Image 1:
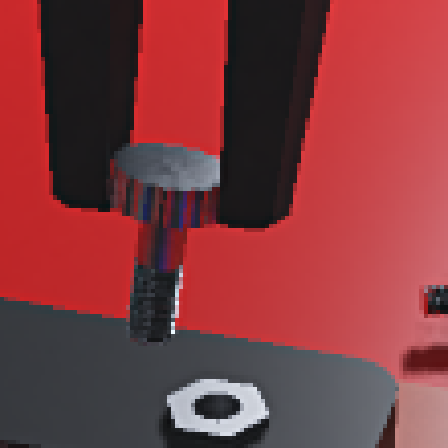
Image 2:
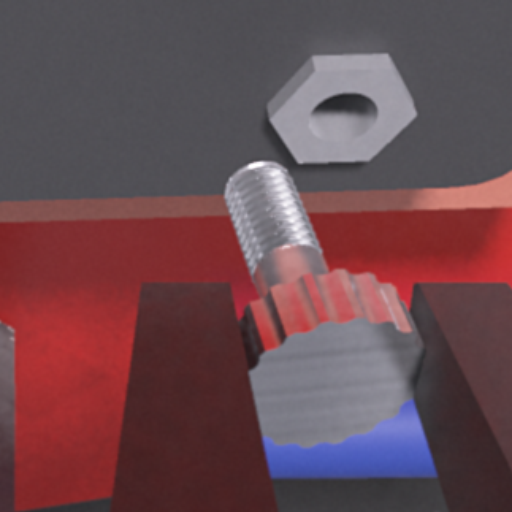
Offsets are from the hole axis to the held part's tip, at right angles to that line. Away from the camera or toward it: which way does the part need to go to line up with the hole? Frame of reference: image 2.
away

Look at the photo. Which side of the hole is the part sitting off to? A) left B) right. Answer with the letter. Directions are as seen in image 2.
A

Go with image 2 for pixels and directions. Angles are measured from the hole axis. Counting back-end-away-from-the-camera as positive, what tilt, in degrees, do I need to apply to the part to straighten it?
5 degrees

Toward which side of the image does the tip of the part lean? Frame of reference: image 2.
Left

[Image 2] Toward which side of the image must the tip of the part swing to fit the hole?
Right

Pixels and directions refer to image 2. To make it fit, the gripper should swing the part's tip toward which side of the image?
Right
